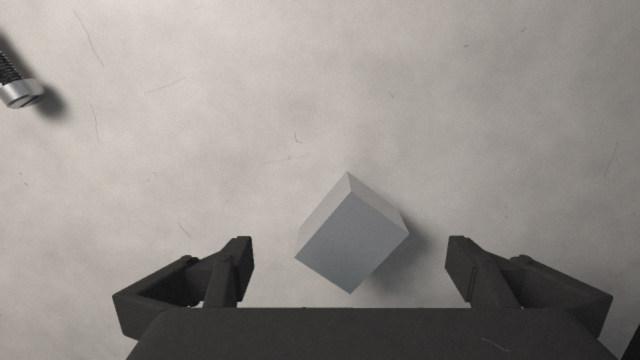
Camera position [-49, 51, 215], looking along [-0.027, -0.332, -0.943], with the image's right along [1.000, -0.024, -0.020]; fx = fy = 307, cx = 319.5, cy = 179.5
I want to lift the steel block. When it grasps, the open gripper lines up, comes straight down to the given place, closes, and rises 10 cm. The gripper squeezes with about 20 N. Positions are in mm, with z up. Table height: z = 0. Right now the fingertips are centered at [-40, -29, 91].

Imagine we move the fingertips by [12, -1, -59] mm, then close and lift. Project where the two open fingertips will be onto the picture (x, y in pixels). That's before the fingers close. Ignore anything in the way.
[292, 203] and [432, 202]

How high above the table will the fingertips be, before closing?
32 mm

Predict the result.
It slips out as the fingers close.
